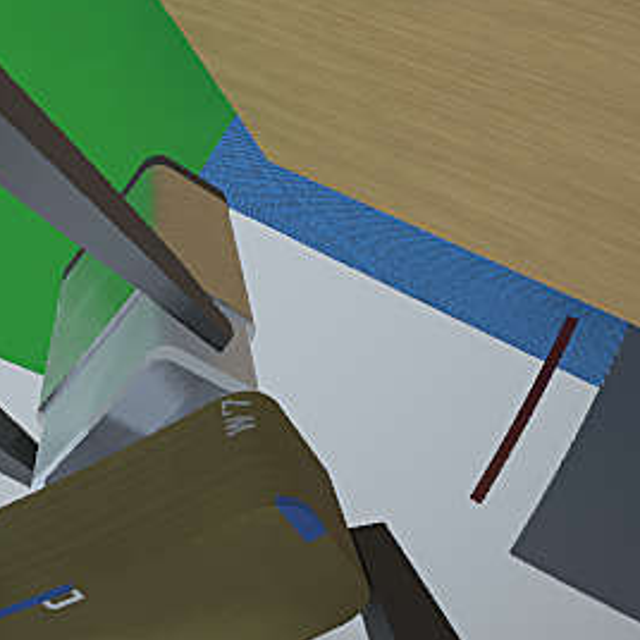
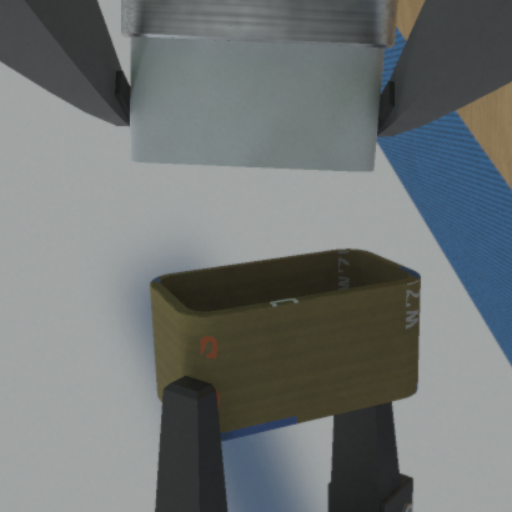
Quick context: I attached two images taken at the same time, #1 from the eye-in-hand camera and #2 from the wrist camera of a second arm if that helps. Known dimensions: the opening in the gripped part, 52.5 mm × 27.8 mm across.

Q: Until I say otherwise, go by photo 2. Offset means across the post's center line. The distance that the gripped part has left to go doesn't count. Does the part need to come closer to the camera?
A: No.
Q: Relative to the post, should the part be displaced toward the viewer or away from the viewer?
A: Away from the viewer
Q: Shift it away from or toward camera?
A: Away
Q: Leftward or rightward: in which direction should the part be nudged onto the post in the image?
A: Leftward
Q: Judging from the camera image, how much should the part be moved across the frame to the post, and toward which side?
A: 8.6 mm toward the left
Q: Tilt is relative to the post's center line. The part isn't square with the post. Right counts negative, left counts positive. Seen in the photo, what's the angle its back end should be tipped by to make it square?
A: 4.4°
